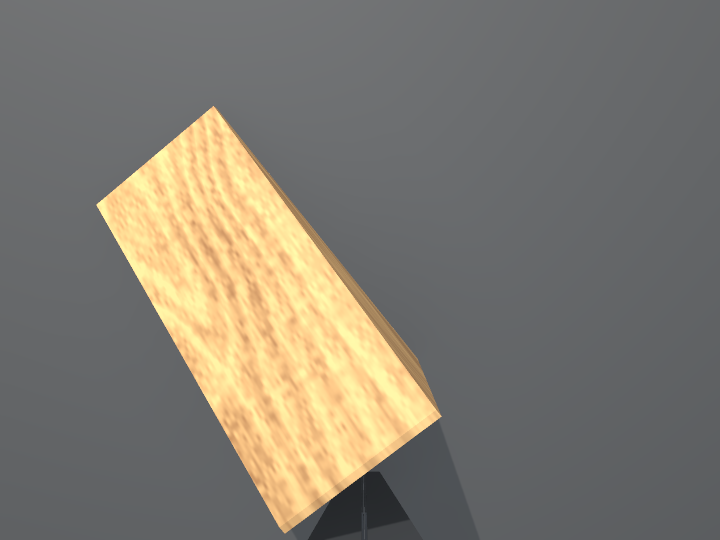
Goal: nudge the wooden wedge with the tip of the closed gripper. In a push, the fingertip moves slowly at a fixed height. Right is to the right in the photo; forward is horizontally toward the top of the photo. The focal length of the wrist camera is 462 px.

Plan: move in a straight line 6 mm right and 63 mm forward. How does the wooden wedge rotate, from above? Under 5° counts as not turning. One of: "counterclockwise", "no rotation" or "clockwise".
counterclockwise

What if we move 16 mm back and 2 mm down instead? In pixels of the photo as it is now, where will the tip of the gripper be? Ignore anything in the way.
[363, 527]

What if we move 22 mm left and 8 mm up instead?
[290, 502]
